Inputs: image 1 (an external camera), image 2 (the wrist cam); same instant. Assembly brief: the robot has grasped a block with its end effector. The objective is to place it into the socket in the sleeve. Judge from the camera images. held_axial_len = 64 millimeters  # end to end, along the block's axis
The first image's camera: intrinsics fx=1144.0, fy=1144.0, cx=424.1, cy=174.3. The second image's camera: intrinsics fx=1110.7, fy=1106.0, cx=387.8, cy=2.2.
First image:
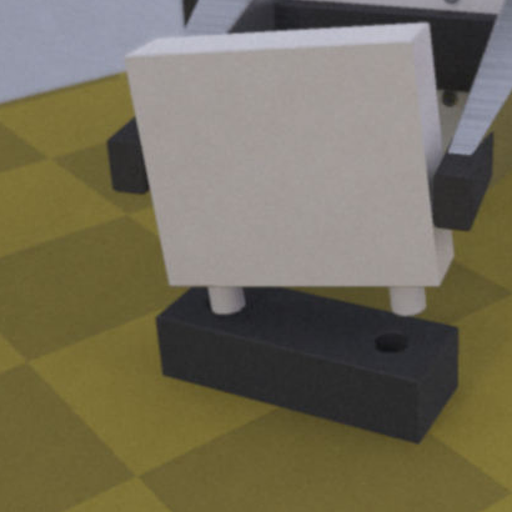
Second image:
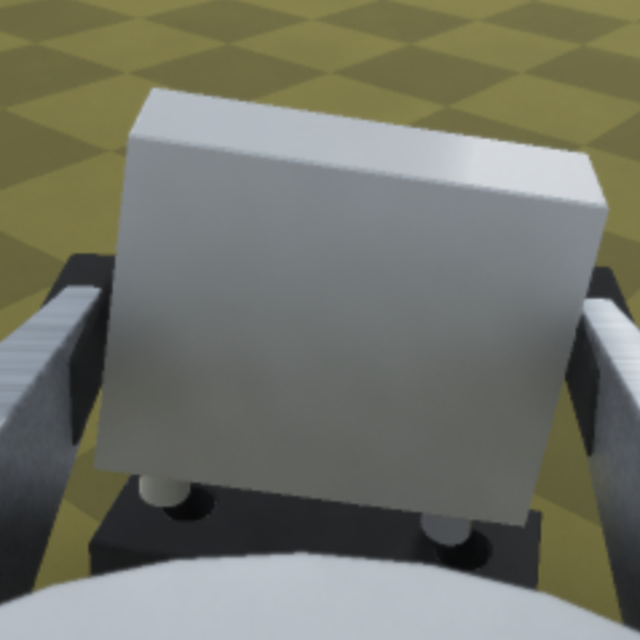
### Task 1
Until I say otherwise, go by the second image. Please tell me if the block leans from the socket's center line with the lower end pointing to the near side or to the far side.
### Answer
far side
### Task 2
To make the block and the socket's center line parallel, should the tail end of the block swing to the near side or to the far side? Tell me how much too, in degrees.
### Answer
far side, 4 deg
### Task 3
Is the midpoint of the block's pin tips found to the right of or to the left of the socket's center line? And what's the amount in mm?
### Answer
left, 2.8 mm
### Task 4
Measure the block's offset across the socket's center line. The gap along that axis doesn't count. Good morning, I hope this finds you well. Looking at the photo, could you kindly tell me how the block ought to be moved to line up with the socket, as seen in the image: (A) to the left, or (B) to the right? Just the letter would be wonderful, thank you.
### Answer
B
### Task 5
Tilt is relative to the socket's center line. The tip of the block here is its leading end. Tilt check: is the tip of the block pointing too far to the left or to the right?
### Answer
left
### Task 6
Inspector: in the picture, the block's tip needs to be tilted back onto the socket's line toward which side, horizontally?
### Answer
Right
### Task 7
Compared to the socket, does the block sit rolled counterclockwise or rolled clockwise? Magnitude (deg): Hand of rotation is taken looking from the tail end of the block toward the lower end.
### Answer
counterclockwise, 11 deg
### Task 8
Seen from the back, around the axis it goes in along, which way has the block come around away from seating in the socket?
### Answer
Counterclockwise
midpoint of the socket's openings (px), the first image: (305, 321)
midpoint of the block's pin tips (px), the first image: (317, 309)
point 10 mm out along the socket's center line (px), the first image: (302, 283)
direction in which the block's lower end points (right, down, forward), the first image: [0.11, 0.94, 0.33]
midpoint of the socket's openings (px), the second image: (323, 524)
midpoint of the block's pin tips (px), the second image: (305, 509)
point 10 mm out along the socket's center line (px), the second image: (325, 469)
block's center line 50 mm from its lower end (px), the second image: (356, 230)
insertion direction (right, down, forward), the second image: [-0.05, 0.97, 0.25]
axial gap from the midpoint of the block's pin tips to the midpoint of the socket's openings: 3.1 mm
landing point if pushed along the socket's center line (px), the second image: (304, 527)
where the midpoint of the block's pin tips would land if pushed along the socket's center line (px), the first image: (317, 320)
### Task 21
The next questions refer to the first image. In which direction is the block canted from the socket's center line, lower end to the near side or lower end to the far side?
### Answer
near side
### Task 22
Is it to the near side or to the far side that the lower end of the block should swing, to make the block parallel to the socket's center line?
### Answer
far side
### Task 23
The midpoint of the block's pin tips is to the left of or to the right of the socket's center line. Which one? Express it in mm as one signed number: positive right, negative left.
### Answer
2.9
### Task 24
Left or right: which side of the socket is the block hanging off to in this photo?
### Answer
right
